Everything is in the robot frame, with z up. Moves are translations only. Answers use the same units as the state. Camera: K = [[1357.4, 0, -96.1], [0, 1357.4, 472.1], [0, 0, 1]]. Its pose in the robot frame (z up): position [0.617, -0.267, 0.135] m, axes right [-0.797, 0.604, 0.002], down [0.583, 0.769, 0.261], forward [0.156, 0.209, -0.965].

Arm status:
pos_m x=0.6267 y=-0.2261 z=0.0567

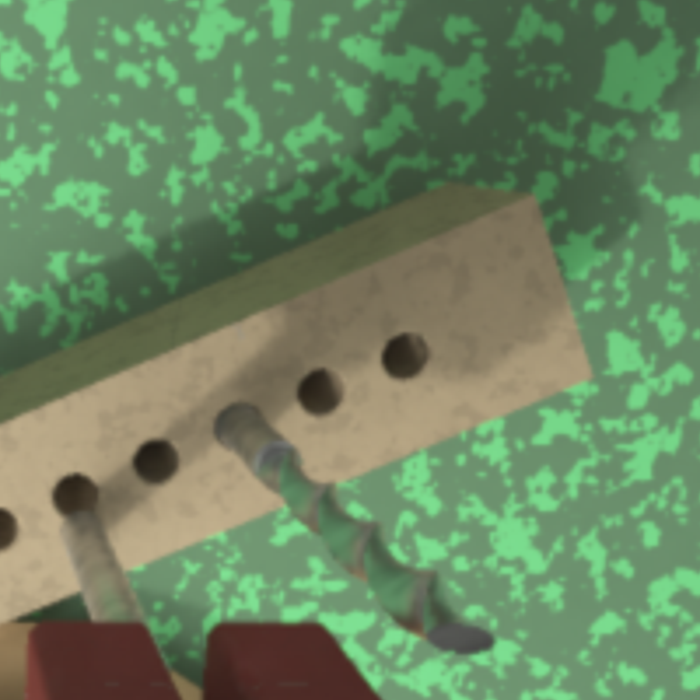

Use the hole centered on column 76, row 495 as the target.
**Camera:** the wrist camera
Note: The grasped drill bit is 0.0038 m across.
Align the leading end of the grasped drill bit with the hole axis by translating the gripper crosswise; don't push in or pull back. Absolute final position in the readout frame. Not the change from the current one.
x=0.6253 y=-0.2288 z=0.0567
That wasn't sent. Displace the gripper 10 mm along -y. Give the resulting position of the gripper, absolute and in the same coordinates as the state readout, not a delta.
x=0.6267 y=-0.2361 z=0.0567
